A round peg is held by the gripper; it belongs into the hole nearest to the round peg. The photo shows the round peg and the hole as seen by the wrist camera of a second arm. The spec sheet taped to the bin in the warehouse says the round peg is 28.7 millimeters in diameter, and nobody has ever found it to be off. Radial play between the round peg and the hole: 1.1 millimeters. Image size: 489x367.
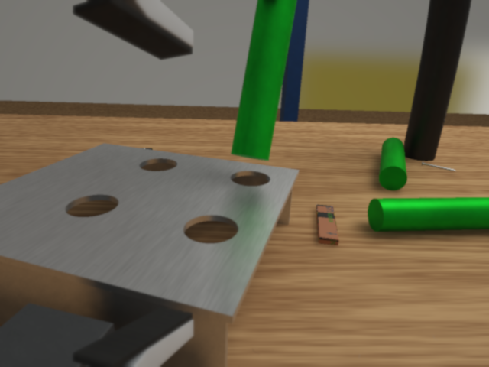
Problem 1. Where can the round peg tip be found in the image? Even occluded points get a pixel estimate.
(249, 157)
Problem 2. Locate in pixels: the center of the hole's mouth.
(250, 178)
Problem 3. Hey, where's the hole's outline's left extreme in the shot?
(230, 177)
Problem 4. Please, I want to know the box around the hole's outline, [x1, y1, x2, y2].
[230, 170, 270, 186]
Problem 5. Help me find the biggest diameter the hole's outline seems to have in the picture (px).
40 px
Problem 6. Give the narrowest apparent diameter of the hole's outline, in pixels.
15 px
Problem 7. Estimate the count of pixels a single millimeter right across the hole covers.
1.3
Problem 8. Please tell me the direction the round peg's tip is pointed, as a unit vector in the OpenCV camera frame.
[-0.17, 0.98, 0.02]
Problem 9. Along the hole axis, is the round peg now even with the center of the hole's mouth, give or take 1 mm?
no
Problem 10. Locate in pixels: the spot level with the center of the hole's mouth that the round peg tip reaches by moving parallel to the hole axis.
(248, 179)
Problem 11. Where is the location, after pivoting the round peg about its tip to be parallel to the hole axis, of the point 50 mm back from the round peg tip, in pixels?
(252, 88)
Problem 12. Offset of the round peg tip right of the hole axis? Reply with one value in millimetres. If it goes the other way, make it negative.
-1
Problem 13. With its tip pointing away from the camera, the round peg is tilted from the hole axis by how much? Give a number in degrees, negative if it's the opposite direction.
-22
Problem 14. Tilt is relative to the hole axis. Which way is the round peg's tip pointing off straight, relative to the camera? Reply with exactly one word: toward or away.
toward
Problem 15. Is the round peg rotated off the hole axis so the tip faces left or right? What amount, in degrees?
left, 7°
